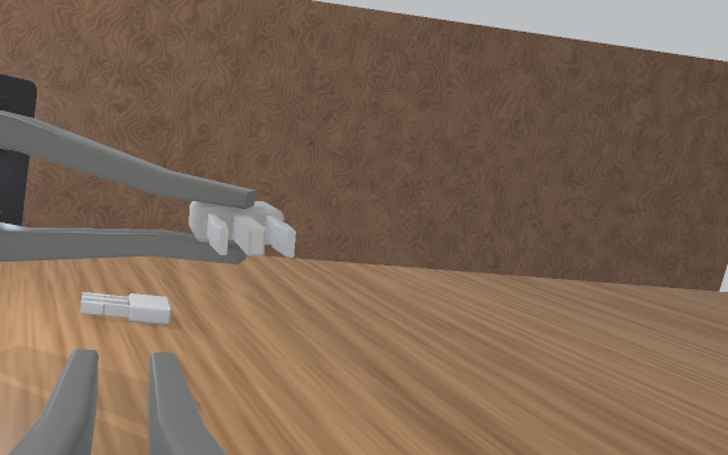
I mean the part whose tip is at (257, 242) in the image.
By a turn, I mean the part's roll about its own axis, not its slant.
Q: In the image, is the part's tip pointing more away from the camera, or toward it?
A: Toward
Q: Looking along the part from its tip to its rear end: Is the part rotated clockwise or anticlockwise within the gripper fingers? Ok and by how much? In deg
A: Anticlockwise, 4°
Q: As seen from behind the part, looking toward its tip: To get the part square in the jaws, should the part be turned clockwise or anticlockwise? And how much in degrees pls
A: Anticlockwise, 4°
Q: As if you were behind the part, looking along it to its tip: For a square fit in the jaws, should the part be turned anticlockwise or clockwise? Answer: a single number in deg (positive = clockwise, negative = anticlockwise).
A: -4
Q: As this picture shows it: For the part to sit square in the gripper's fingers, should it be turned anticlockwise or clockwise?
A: Clockwise
